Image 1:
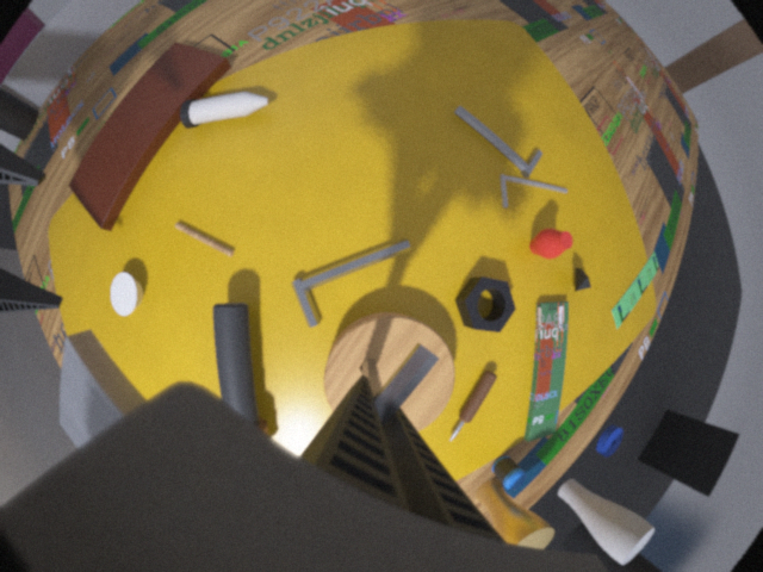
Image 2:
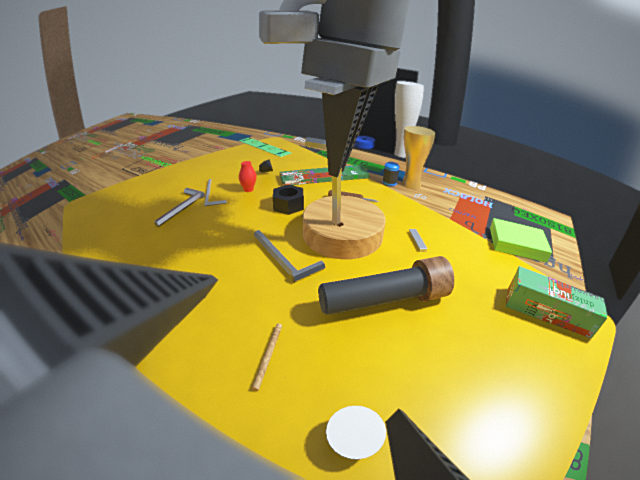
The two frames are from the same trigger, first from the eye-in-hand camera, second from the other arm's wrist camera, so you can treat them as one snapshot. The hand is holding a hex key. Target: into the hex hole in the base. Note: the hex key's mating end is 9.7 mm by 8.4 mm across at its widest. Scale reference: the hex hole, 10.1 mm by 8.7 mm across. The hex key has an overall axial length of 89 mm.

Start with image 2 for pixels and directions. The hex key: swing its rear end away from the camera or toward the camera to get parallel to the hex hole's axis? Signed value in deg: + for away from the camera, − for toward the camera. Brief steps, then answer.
If it were straight, the hex key would be seen about 57° from end-on
It's seen about 53° from end-on
Its rear end leans 57 - 53 = 4° toward the camera, so its tip points away from the camera
Answer: 4
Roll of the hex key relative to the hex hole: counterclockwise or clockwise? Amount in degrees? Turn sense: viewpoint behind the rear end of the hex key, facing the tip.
Clockwise, 4°
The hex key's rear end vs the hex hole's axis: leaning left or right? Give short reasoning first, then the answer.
Tip at [336, 222]
50 mm back along its center line: [336, 179]
If it were straight, that would be at [338, 178]
The difference has a component of 2.0 px left
At about 1.05 px/mm, that's 2.0 / 1.05 = 1.9 mm
Its rear end leans asin(1.9 / 50) = 2° that way, so its tip points right
Answer: Left
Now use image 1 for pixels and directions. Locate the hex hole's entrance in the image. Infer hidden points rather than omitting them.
[367, 367]
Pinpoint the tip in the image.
[370, 364]
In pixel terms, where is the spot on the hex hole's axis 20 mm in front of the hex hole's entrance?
[369, 377]
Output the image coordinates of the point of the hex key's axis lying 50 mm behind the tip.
[372, 387]
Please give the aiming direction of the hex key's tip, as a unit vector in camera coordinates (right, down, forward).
[-0.06, 0.06, 1.00]
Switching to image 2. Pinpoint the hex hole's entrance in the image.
[338, 223]
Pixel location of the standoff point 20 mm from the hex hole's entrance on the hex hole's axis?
[339, 207]
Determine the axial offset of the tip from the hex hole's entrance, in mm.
1.4 mm
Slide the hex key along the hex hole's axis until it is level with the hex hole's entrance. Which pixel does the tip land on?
[336, 223]
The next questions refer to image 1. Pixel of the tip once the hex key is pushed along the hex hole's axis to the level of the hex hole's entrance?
[369, 364]
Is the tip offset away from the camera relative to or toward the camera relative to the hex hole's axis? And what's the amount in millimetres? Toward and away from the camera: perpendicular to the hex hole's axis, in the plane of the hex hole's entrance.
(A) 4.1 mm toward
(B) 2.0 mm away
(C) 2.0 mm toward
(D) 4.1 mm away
C
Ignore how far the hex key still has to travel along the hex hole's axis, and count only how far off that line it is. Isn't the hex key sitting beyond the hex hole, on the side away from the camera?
No
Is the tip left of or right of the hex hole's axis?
Right
